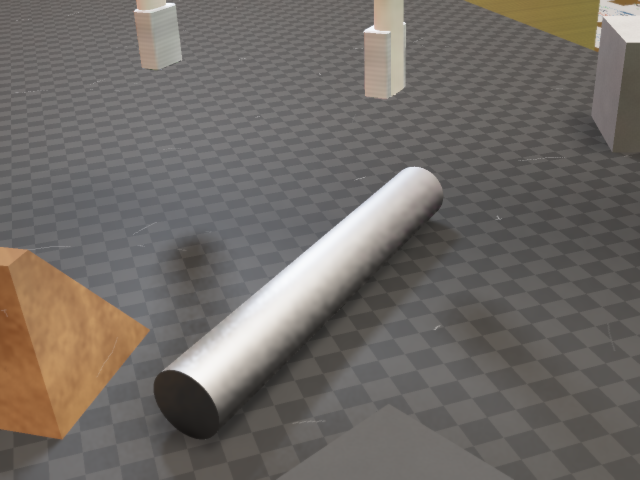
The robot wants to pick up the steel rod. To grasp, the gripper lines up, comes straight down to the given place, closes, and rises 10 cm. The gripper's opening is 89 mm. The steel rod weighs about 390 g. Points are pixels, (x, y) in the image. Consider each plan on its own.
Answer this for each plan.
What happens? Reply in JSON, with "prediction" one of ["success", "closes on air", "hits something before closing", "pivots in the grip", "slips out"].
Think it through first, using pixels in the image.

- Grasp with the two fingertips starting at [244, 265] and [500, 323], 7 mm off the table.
Way in: clear.
The fingers overlap it by 14 mm from their tips.
Width at the pads: 20 mm
Once gripped, the pads press on it head-on.
Weight: about 390 g
Center of mass: [325, 276], 1 mm horizontally from the middle of where it's gripped
The pads can hold that.
Answer: {"prediction": "success"}

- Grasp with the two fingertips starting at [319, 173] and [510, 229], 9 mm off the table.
Way in: clear.
The fingers overlap it by 12 mm from their tips.
Width at the pads: 23 mm
Once gripped, the pads press on it about 5° from head-on.
Weight: about 390 g
Center of mass: [325, 276], 67 mm horizontally from the middle of where it's gripped
That's more twist than the pads can resist.
Answer: {"prediction": "pivots in the grip"}

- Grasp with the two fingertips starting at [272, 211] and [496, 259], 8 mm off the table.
Way in: clear.
The fingers overlap it by 13 mm from their tips.
Width at the pads: 20 mm
Once gripped, the pads press on it head-on.
Weight: about 390 g
Center of mass: [325, 276], 38 mm horizontally from the middle of where it's gripped
The pads can hold that.
Answer: {"prediction": "success"}

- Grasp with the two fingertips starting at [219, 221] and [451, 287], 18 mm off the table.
Way in: clear.
The fingers overlap it by 3 mm from their tips.
They meet a corner or a slope.
That's too steep for friction to hold.
Answer: {"prediction": "slips out"}

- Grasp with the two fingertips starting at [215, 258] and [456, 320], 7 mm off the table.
Way in: clear.
The fingers overlap it by 14 mm from their tips.
Width at the pads: 20 mm
Once gripped, the pads press on it head-on.
Weight: about 390 g
Center of mass: [325, 276], 1 mm horizontally from the middle of where it's gripped
The pads can hold that.
Answer: {"prediction": "success"}

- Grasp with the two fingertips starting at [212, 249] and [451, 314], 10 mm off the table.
Way in: clear.
The fingers overlap it by 11 mm from their tips.
Width at the pads: 20 mm
Once gripped, the pads press on it about 5° from head-on.
Weight: about 390 g
Center of mass: [325, 276], 2 mm horizontally from the middle of where it's gripped
The pads can hold that.
Answer: {"prediction": "success"}

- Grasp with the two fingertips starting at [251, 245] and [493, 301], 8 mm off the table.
Way in: clear.
The fingers overlap it by 14 mm from their tips.
Width at the pads: 21 mm
Once gripped, the pads press on it head-on.
Weight: about 390 g
Center of mass: [325, 276], 13 mm horizontally from the middle of where it's gripped
The pads can hold that.
Answer: {"prediction": "success"}
